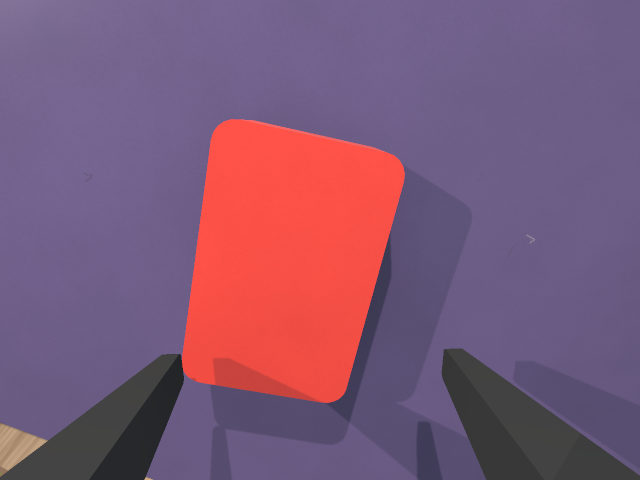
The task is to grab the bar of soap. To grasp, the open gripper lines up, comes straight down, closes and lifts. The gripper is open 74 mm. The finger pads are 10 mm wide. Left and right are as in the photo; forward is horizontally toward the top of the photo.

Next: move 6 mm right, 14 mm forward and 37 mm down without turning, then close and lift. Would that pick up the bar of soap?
No

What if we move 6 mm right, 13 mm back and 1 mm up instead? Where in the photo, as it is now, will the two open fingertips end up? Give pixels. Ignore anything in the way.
[204, 406] and [459, 401]

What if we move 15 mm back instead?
[187, 411] and [437, 405]

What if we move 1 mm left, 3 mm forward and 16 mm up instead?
[155, 396] and [460, 389]

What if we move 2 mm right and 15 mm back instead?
[194, 411] and [444, 405]
